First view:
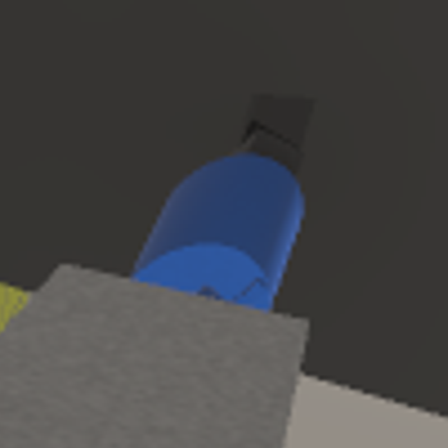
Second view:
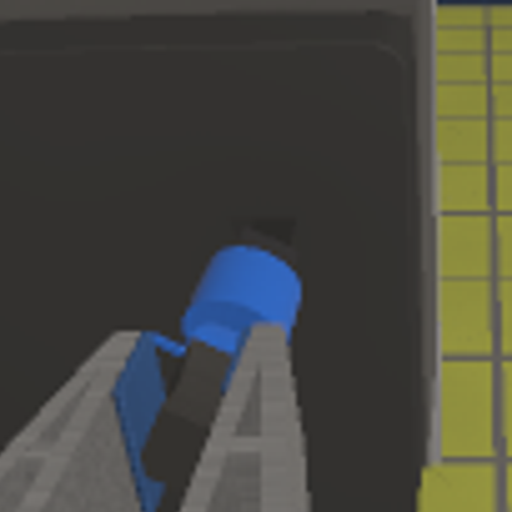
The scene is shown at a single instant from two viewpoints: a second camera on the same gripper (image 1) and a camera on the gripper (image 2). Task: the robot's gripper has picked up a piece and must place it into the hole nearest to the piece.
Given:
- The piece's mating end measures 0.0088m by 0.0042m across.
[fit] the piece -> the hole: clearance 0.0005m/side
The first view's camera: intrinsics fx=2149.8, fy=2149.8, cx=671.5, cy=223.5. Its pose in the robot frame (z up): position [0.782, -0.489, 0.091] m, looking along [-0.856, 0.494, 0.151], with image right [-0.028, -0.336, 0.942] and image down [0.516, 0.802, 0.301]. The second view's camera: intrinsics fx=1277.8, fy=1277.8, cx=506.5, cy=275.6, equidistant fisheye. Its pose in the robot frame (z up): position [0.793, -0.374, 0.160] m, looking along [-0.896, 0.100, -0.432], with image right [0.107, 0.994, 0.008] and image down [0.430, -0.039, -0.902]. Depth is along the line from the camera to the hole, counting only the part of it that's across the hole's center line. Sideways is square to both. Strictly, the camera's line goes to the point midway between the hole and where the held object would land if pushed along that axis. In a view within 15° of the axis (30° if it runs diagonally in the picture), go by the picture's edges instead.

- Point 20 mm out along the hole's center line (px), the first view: x=229, y=241
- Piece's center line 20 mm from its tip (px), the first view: x=208, y=272
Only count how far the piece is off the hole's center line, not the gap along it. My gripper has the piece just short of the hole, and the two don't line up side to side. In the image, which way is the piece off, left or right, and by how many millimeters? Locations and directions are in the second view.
Right, 1 mm
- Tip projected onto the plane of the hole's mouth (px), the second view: x=271, y=239
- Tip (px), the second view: x=267, y=249
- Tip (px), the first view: x=252, y=166
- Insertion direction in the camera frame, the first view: [-0.01, -0.43, 0.90]
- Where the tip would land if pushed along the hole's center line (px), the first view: x=259, y=149
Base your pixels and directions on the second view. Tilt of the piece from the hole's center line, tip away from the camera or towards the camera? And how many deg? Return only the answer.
0°
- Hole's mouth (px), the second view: x=263, y=234
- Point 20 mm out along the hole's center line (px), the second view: x=239, y=294
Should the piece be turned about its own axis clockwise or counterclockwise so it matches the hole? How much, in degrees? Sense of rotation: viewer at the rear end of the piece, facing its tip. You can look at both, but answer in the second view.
Counterclockwise, 27°
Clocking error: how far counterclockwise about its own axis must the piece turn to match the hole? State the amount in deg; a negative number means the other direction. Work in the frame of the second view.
27
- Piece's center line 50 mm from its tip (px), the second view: x=196, y=435
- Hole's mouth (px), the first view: x=271, y=140
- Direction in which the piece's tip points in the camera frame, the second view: [-0.01, -0.43, 0.90]
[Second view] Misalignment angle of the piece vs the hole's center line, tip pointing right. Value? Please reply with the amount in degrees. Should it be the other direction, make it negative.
0
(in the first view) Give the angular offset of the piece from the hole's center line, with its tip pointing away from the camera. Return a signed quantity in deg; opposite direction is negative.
0
